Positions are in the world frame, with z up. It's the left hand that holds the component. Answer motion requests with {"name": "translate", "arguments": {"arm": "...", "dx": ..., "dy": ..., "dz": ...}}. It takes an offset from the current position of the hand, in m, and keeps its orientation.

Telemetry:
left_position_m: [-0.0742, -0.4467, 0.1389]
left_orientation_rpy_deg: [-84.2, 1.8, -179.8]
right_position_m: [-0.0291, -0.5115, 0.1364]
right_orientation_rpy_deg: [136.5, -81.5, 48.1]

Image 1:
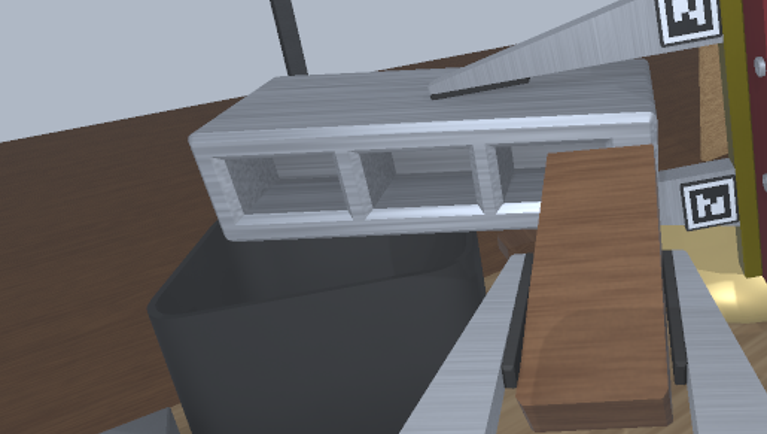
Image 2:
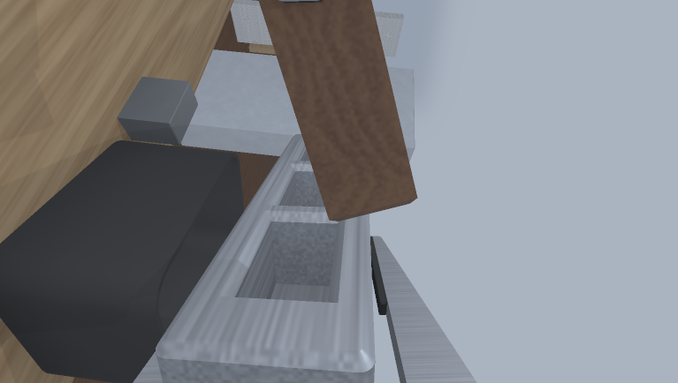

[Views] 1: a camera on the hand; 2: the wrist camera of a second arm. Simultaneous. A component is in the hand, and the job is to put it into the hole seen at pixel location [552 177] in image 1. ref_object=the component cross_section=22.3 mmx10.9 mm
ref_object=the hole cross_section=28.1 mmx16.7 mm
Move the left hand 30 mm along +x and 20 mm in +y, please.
{"name": "translate", "arguments": {"arm": "left", "dx": 0.0300, "dy": 0.0200, "dz": 0.0000}}

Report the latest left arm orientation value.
[-84.2, 1.8, -179.8]
